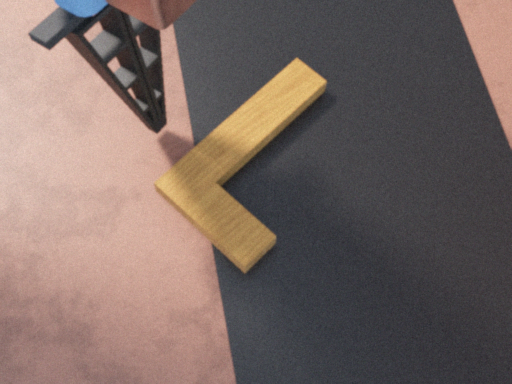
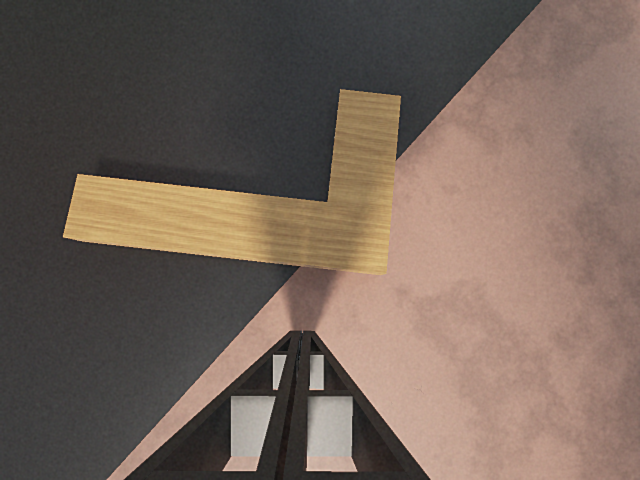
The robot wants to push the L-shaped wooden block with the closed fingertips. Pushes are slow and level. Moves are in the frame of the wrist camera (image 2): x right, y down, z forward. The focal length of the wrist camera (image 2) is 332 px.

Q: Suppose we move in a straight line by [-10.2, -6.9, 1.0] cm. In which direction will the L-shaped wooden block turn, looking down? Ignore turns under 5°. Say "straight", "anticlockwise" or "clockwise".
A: clockwise

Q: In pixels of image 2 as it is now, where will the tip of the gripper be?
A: [83, 184]
